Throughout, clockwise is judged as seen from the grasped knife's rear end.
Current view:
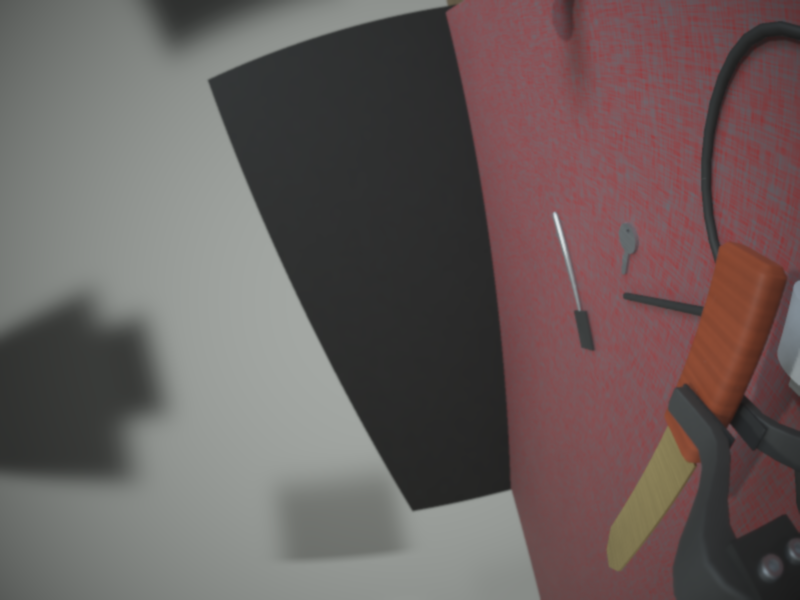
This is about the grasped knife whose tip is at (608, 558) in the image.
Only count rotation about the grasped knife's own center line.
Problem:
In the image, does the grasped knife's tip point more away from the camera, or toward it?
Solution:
away
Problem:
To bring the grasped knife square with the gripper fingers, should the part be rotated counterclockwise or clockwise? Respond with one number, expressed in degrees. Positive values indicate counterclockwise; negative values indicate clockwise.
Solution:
+12
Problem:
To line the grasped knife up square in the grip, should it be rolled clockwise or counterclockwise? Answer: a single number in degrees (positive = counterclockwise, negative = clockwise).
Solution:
+12
